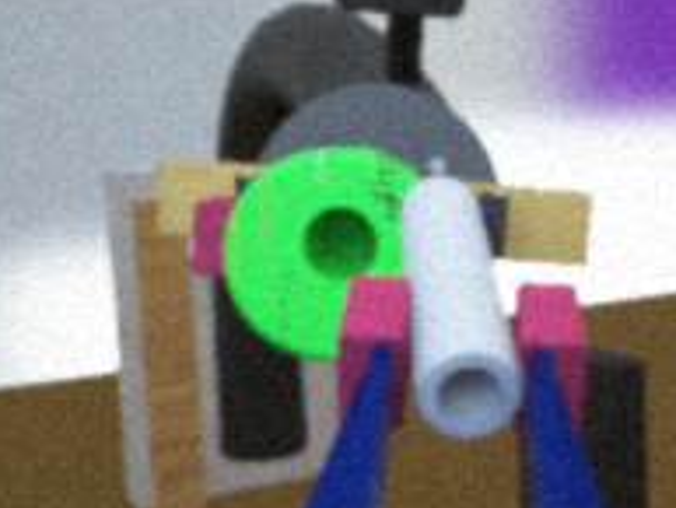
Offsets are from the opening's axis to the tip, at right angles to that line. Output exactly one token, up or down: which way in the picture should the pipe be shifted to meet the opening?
down
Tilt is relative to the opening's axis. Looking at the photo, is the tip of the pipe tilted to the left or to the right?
To the left.
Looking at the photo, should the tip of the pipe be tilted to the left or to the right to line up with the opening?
To the right.
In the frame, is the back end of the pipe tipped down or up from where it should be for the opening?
down
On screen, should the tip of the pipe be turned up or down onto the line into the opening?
down
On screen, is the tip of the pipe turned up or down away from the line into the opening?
up
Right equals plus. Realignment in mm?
-19.2 mm
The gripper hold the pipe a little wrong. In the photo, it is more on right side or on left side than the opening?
Right side
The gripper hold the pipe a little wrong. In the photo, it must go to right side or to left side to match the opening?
Left side
